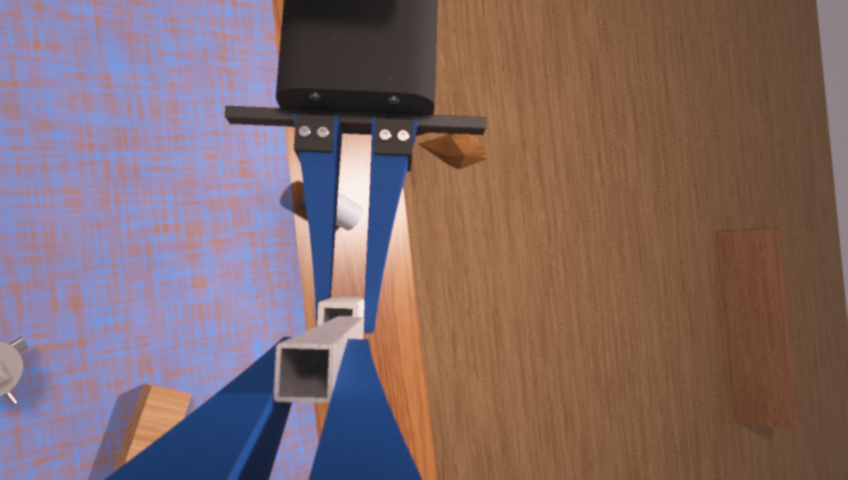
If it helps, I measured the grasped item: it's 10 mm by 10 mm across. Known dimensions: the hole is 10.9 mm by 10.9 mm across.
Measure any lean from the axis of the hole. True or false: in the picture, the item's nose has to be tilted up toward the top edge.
True
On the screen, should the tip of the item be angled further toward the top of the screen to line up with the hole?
Yes
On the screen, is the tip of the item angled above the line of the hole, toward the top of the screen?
No
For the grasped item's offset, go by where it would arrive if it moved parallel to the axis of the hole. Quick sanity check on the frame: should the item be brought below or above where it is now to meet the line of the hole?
Above
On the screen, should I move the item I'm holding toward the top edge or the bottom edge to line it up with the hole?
top
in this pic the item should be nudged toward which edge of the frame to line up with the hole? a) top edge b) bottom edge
a
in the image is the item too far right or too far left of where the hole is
too far right
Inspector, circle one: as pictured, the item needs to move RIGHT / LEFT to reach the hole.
Left
